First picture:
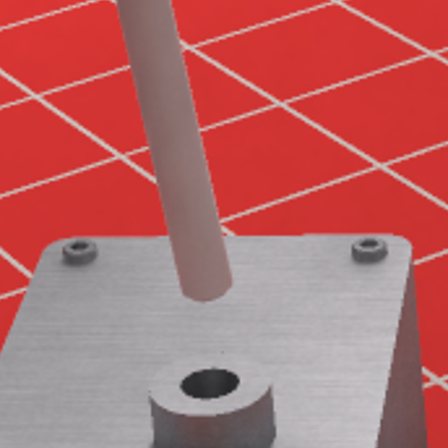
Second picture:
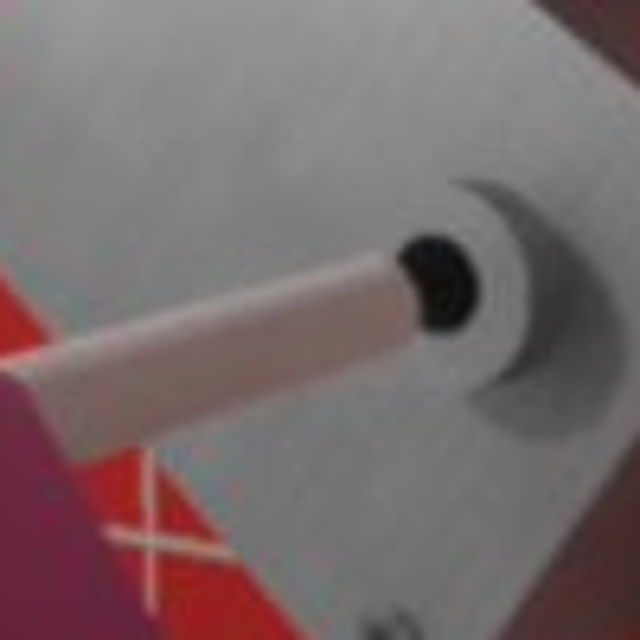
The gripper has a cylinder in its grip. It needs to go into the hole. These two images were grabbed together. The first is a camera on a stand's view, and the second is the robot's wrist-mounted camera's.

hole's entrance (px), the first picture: (209, 383)
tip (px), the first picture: (208, 292)
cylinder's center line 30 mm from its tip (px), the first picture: (156, 58)
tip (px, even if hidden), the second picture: (386, 303)
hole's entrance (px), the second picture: (435, 284)
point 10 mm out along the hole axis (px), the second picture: (371, 291)
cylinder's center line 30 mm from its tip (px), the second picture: (122, 386)
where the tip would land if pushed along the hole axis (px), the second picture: (471, 293)
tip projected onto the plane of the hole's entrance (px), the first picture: (218, 394)
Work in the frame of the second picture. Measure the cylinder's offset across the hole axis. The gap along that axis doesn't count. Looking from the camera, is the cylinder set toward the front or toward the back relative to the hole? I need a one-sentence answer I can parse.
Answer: It is set toward the front.
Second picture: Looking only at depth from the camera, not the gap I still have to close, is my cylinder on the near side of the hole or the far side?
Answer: It's on the near side.
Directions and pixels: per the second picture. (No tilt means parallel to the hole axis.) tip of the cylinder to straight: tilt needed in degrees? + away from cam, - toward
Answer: +4°
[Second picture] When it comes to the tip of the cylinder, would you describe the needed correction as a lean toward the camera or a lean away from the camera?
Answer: Away
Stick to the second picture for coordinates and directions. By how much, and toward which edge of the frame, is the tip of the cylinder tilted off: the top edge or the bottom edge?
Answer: 5° toward the top edge
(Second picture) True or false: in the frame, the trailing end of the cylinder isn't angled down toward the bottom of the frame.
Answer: False
